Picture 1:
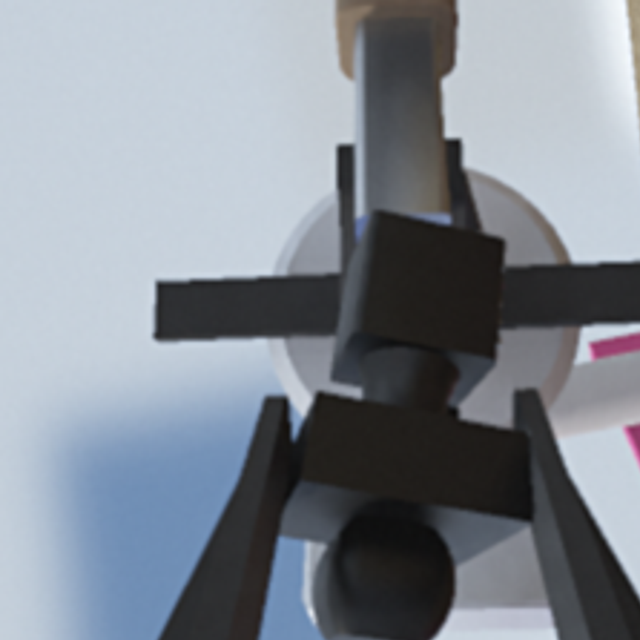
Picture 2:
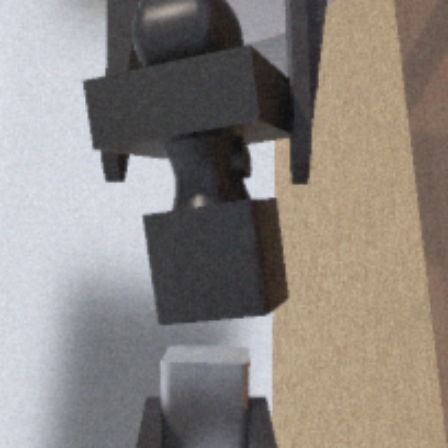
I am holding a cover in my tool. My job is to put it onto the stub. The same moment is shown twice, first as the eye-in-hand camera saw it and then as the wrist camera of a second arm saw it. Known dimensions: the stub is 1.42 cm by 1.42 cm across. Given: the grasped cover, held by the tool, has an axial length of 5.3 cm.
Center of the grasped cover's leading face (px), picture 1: x=424, y=254
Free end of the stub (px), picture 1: x=402, y=238
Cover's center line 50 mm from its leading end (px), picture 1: x=377, y=615
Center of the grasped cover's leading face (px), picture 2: x=226, y=311
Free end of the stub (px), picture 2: x=207, y=353
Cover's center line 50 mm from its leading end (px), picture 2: x=187, y=16
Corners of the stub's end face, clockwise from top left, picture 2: x=169, y=345, x=249, y=346, x=249, y=363, x=160, y=361
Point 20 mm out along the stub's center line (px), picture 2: x=208, y=234
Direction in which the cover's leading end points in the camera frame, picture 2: [0.14, 0.98, 0.12]
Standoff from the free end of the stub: 6 mm
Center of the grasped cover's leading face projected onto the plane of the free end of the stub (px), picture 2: x=225, y=347
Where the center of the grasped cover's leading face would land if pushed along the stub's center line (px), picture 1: x=422, y=216
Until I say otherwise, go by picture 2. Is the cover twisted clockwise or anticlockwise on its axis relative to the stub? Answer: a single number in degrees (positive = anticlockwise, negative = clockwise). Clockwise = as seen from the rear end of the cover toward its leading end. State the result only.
-14
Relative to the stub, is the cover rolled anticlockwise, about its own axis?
No
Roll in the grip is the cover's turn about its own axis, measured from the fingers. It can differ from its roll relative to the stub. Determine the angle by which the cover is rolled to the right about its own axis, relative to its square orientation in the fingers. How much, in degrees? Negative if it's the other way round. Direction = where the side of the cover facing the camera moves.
-14
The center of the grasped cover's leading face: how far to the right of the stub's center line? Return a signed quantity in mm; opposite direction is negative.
3
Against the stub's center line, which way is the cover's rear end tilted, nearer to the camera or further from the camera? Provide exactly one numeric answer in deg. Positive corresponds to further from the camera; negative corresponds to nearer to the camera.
1
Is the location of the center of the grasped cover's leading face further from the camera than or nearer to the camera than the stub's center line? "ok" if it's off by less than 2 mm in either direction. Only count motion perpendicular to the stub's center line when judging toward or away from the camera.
Further
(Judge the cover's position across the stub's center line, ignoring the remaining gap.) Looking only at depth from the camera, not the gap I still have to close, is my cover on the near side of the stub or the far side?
It's on the far side.
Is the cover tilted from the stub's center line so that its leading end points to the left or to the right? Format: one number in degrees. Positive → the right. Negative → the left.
8
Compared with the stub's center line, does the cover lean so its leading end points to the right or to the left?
Right
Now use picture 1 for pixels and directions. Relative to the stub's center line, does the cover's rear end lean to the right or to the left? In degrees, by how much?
Left, 8°
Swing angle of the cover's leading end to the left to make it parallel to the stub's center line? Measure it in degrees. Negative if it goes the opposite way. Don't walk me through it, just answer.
8
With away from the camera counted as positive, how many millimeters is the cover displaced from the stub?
-6 mm
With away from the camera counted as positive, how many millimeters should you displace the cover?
6 mm
